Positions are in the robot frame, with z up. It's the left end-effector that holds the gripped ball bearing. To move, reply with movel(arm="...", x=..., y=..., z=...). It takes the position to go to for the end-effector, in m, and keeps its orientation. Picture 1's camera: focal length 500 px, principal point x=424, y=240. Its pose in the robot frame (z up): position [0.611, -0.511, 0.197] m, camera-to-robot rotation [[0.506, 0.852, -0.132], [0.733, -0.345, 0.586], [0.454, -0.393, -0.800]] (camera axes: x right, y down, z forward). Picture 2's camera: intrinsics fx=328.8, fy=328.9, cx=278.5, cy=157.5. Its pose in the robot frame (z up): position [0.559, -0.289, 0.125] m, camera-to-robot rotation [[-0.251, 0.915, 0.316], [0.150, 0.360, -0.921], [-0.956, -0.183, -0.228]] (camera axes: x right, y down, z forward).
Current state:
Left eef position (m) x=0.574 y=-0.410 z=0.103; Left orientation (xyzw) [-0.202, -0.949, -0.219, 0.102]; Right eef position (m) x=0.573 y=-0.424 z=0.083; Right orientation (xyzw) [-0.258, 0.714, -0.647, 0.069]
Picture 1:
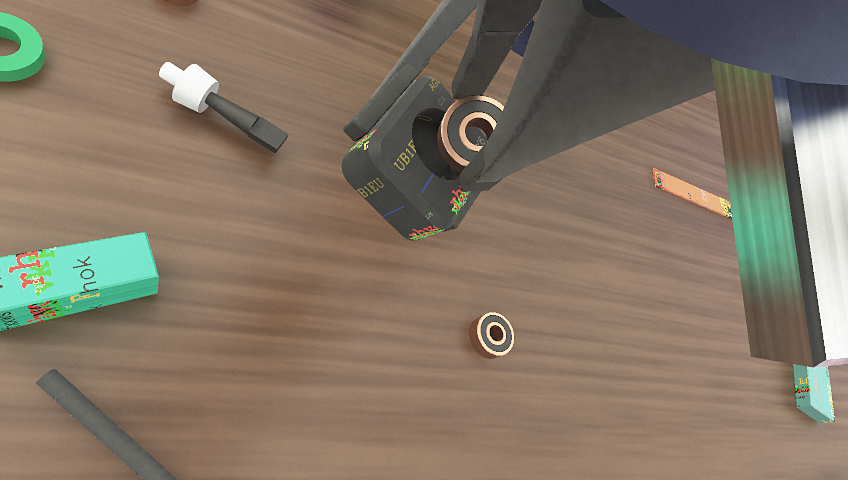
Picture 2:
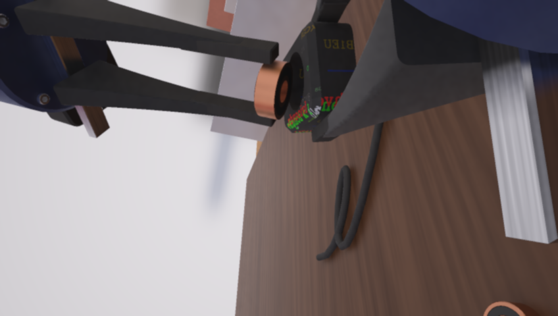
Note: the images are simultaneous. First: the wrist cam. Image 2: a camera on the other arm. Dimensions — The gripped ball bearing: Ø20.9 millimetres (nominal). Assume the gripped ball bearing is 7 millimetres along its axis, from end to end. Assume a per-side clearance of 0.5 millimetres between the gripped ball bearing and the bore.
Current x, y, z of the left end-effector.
x=0.574 y=-0.410 z=0.103
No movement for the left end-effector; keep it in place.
movel(arm="left", x=0.574, y=-0.410, z=0.103)
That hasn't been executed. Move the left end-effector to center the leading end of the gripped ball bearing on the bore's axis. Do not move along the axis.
movel(arm="left", x=0.572, y=-0.416, z=0.104)
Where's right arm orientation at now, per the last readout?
[-0.258, 0.714, -0.647, 0.069]
